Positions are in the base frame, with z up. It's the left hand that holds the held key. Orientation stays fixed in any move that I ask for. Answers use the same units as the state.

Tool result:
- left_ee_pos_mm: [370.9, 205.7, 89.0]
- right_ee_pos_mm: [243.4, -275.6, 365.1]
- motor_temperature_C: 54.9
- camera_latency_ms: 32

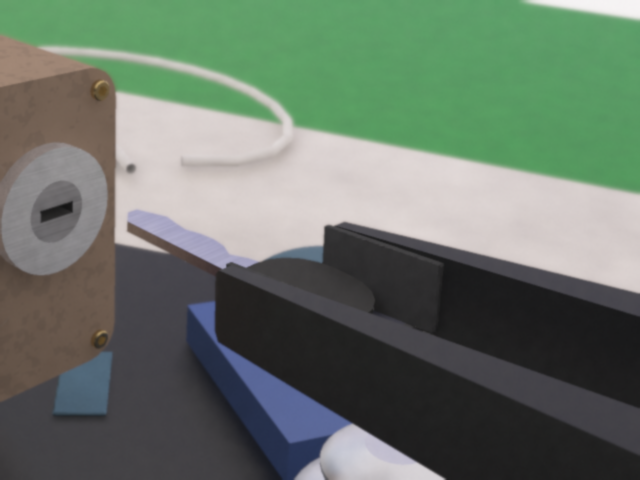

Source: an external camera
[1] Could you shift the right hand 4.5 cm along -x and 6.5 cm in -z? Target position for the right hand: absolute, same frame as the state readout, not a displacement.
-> [198.4, -275.6, 300.1]
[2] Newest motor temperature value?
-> 54.9 C
